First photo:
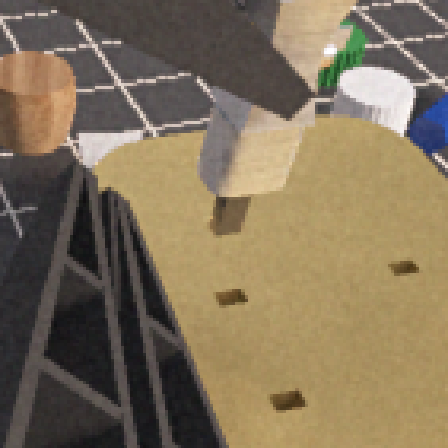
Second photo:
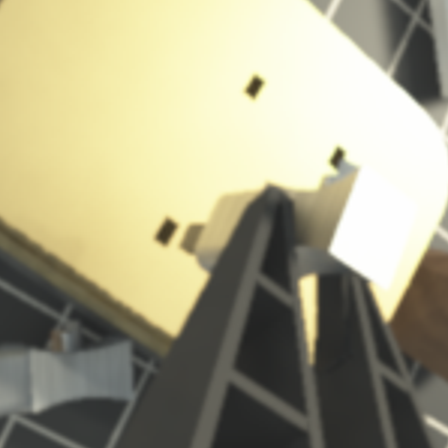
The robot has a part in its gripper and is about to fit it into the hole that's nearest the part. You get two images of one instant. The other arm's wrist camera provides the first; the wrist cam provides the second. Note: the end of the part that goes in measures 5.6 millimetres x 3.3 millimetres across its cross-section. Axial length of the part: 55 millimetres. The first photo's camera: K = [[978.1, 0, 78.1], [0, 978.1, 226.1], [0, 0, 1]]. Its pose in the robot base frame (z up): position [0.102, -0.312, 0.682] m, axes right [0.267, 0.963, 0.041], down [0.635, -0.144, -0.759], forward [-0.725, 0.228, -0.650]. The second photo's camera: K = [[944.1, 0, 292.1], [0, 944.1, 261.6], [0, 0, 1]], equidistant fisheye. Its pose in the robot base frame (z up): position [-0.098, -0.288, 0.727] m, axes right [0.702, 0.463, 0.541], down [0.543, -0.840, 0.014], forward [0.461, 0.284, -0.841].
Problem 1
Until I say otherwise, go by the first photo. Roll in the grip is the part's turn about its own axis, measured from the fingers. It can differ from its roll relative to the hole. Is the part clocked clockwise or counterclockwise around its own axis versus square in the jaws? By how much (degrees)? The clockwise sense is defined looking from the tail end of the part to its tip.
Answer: Can't tell exactly from this view: somewhere between 2 degrees clockwise and 27 degrees counterclockwise. A closer look or another angle would help.
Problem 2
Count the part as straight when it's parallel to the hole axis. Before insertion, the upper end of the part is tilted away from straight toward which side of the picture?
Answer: Right
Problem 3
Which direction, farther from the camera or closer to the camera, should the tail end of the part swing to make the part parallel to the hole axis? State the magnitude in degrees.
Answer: Farther, 1 degree
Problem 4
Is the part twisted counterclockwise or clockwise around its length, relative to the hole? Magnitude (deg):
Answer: Can't tell exactly from this view: somewhere between 1 degree clockwise and 28 degrees counterclockwise. A closer look or another angle would help.
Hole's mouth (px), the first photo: (230, 297)
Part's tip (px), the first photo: (224, 229)
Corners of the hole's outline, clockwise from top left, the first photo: (213, 293), (241, 288), (248, 301), (220, 306)
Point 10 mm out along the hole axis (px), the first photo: (237, 261)
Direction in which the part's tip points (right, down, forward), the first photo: [-0.12, 0.73, 0.67]
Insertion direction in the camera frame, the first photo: [-0.04, 0.76, 0.65]
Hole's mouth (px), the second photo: (166, 231)
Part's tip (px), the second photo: (188, 239)
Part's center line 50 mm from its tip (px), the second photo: (355, 228)
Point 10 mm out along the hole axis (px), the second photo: (186, 231)
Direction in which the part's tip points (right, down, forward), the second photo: [-0.61, 0.01, 0.79]
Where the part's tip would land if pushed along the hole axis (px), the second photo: (152, 240)
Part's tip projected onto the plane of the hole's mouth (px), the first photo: (212, 294)
